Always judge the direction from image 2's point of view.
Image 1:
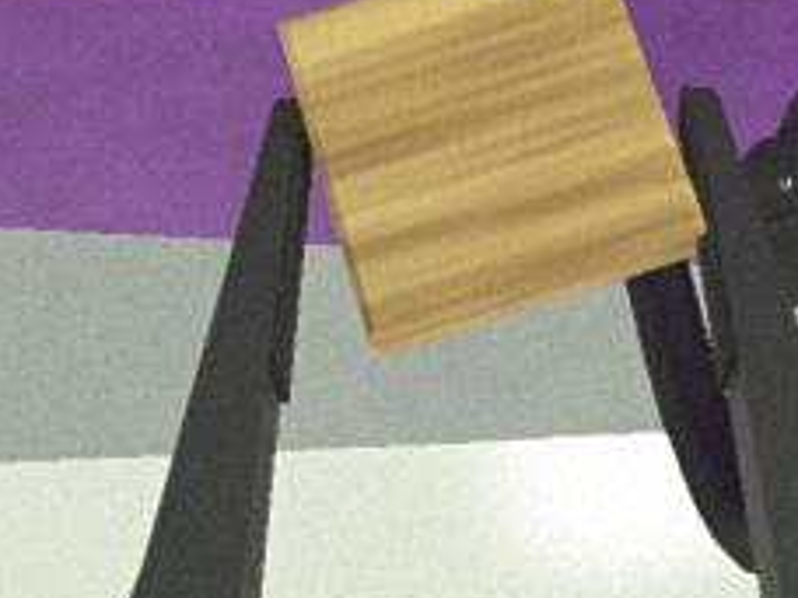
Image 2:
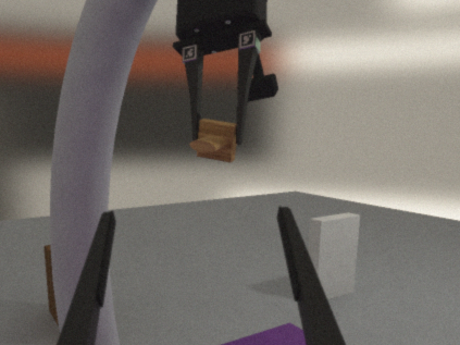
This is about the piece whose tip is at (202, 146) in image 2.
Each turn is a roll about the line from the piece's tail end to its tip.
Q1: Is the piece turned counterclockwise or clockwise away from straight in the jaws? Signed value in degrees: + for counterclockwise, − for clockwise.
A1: -16

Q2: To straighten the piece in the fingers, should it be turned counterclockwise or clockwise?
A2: counterclockwise
